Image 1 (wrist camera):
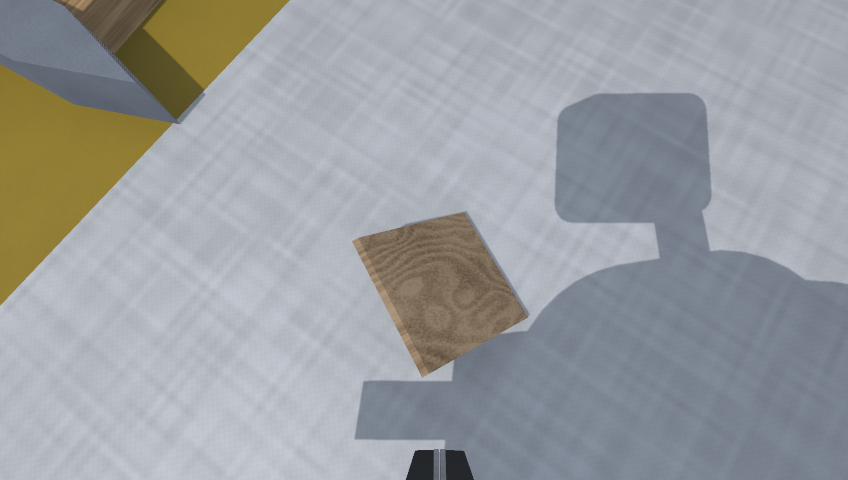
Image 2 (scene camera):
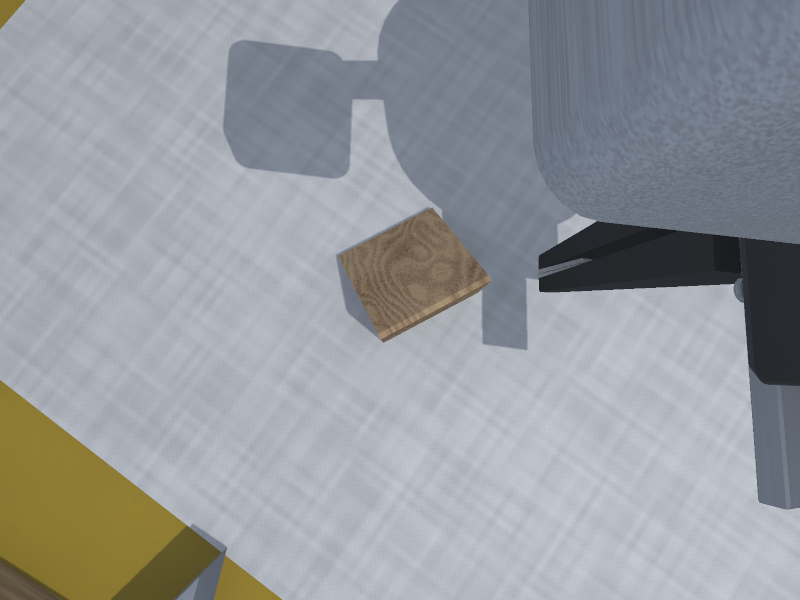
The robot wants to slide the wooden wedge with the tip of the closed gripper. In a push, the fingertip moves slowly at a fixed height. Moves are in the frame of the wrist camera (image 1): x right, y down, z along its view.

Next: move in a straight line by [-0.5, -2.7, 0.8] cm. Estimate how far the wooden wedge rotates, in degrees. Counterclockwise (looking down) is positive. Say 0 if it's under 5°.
-6

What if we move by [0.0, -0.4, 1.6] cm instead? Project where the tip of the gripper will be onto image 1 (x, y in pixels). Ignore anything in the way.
[437, 419]
